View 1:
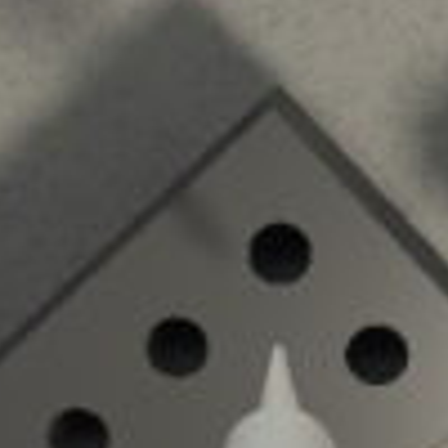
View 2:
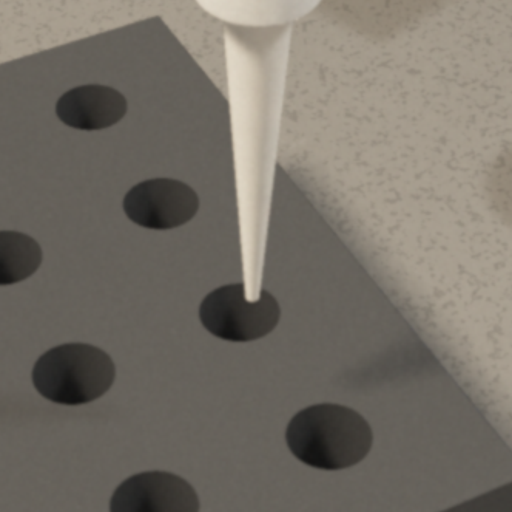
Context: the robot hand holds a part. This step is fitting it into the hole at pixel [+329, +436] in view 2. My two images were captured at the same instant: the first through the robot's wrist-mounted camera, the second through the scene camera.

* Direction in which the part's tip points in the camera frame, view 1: [0.00, -0.19, 0.98]
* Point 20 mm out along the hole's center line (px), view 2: (337, 317)
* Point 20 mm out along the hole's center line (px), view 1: (275, 284)
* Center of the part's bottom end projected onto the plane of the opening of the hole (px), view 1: (282, 311)
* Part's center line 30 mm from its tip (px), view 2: (256, 87)

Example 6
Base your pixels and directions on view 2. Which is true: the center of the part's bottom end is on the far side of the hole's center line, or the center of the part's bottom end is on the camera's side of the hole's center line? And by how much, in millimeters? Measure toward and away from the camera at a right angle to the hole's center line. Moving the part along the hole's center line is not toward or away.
Far side, 1.7 mm
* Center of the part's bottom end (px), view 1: (278, 350)
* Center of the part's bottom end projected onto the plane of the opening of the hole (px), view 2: (250, 421)
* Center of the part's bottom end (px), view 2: (252, 296)

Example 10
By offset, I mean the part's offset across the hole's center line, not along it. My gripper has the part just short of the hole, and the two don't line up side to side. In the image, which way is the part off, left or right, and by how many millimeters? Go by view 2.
Left, 9.3 mm

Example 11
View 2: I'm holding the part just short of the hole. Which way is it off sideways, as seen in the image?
Left.
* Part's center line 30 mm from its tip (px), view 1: (278, 421)
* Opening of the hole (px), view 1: (280, 253)

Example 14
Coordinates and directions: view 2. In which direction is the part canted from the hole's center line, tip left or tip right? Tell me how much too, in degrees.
0°

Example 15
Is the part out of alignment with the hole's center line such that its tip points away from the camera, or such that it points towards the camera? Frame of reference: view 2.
Away

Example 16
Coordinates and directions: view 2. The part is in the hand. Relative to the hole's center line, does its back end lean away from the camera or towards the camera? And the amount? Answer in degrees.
Towards, 2°
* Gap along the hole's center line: 20.9 mm

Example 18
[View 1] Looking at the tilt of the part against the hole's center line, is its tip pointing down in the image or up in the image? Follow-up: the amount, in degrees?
Down, 1°

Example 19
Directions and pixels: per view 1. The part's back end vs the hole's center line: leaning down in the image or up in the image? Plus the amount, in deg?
Up, 1°
